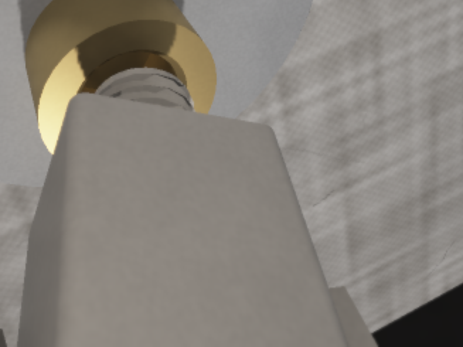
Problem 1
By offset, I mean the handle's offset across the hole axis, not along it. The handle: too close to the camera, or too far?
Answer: Too close

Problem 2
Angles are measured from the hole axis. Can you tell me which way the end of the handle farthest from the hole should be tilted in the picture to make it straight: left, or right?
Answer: Right

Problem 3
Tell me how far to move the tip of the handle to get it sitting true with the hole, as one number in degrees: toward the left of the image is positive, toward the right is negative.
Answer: 14°

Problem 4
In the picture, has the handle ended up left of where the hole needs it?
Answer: No

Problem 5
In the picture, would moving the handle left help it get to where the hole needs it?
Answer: Yes

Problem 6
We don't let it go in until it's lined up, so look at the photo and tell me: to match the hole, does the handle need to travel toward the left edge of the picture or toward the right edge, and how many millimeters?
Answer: Toward the left edge, 0.9 mm
